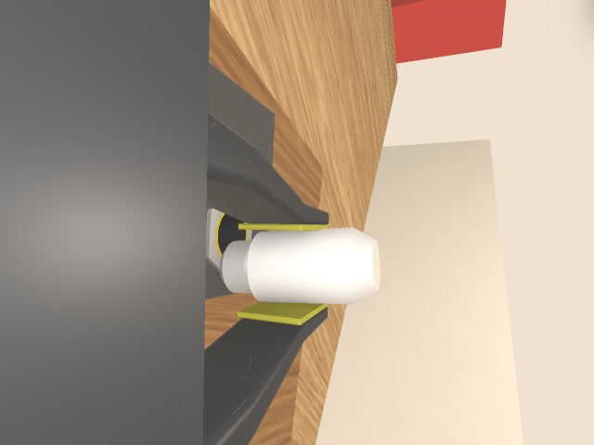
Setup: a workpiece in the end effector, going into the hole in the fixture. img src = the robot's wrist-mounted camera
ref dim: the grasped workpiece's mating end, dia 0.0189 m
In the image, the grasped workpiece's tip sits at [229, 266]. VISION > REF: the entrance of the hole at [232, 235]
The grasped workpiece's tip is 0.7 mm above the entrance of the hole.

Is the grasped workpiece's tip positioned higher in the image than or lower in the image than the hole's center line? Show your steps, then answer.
Tip at [229, 266], hole at [232, 235]
Gap along the axis ≈ 0.7 mm
Pushed straight in, it lands at [227, 266]
Its miss has a component of 31.3 px down in the image
Scale that way ≈ 2.69 px/mm
Offset = 31.3 / 2.69 = 11.6 mm
=> lower

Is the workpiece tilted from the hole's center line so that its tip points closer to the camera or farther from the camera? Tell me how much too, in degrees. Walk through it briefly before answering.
If it were straight, the workpiece would be seen about 57° from end-on
It's seen about 59° from end-on
Its tail end leans 59 - 57 = 2° farther from the camera, so its tip points closer to the camera
=> 2 degrees closer

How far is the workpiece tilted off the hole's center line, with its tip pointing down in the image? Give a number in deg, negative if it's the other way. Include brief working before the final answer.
Tip at [229, 266]
50 mm back along its center line: [365, 265]
If it were straight, that would be at [364, 276]
The difference has a component of 10.7 px up in the image
At about 3.16 px/mm, that's 10.7 / 3.16 = 3.4 mm
Its tail end leans asin(3.4 / 50) = 4° that way, so its tip points down in the image
=> 4

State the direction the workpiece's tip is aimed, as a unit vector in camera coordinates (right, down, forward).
[-0.94, 0.05, 0.35]
